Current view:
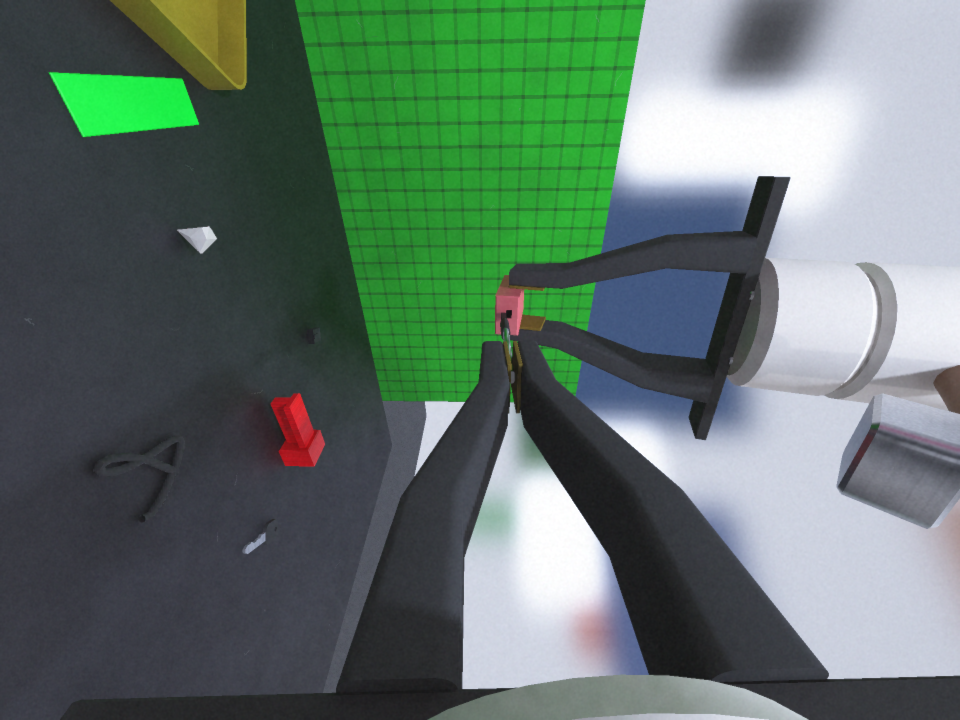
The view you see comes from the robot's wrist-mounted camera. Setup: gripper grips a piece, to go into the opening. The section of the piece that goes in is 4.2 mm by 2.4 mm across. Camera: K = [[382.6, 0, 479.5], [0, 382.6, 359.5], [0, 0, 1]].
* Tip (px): [503, 315]
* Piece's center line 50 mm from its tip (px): [508, 356]
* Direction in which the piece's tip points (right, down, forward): [0.01, -0.44, 0.90]
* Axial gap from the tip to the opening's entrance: 1.5 mm
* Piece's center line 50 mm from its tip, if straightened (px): [489, 356]
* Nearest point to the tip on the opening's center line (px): [508, 315]
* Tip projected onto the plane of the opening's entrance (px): [503, 315]
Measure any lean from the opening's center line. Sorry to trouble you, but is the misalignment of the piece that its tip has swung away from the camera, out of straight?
Yes
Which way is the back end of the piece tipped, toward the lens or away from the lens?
Toward the lens
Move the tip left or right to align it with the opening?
Right
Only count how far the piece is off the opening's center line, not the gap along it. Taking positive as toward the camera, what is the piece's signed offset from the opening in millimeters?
-1.3 mm
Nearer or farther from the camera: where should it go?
nearer
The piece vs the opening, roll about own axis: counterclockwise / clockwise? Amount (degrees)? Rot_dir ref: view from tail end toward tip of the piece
Can't tell exactly from this view: probably between 18° clockwise and 14° counterclockwise. A closer look or another angle would help.
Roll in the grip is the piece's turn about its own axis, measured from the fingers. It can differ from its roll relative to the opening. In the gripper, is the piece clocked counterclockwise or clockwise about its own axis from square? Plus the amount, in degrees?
Can't tell exactly from this view: probably between 27° clockwise and 4° counterclockwise. I'd look again from closer, or from another side.
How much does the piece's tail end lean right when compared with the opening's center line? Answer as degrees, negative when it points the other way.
9
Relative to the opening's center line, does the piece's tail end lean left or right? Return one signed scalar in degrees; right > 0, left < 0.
9
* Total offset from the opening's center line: 2.9 mm
